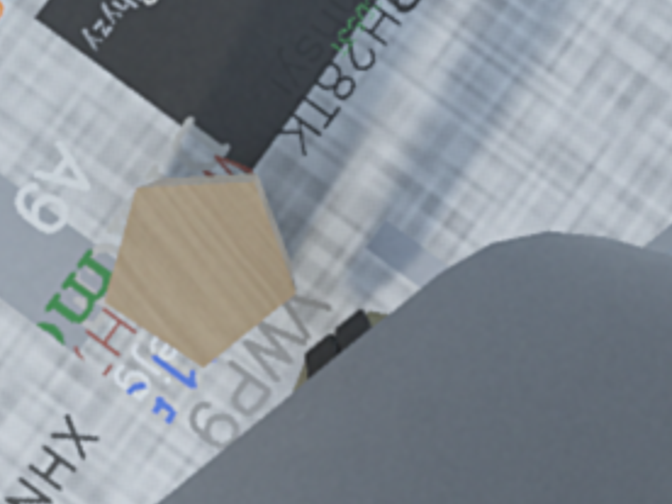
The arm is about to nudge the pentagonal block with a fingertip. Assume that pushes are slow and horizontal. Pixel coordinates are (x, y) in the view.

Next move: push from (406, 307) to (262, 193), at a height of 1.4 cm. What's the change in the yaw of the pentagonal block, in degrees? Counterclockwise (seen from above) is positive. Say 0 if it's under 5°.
30
